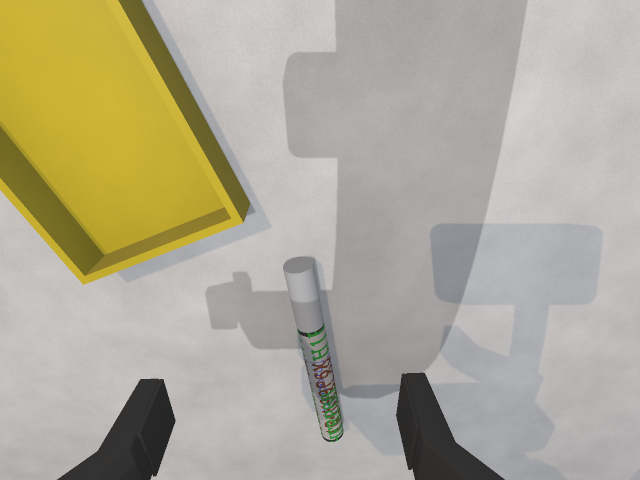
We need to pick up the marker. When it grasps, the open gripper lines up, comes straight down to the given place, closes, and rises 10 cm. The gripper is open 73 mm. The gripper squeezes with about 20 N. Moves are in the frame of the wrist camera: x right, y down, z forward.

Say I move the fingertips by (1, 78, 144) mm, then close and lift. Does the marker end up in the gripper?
Yes.

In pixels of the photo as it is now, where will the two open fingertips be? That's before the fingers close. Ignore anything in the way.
(252, 423) and (356, 421)

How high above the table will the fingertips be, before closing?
5 mm

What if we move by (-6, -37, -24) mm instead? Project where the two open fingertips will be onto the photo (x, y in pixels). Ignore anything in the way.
(107, 296) and (392, 290)

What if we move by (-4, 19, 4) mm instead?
(163, 452) and (383, 447)

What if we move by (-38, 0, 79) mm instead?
(158, 336) and (296, 333)
